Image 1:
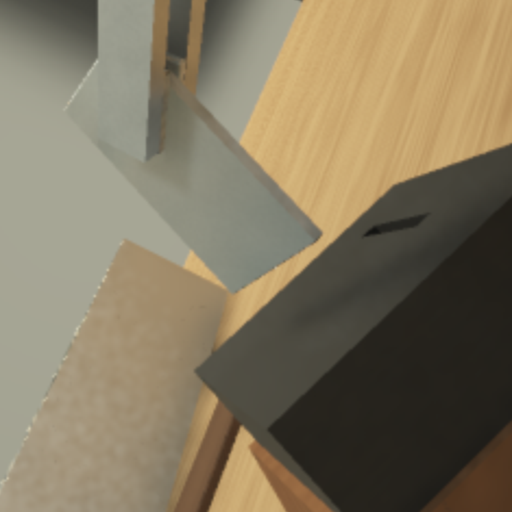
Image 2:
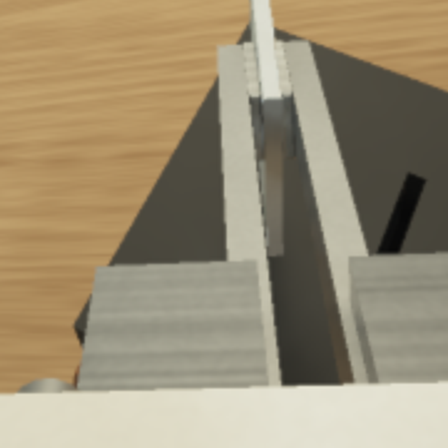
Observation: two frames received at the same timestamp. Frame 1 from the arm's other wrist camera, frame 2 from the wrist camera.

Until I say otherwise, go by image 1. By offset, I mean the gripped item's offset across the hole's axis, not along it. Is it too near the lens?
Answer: Yes

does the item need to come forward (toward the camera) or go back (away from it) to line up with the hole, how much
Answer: back, 9.5 mm

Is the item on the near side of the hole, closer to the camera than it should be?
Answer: Yes

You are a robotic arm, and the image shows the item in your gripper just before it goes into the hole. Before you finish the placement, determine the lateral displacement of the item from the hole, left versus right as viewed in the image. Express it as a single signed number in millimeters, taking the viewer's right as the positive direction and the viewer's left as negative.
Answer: -18.0 mm

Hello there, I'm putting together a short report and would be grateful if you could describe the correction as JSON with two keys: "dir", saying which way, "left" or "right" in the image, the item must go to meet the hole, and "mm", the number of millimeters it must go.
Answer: {"dir": "right", "mm": 18.0}

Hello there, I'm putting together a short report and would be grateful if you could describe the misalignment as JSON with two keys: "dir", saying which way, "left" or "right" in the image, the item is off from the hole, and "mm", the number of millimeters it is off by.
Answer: {"dir": "left", "mm": 18.0}
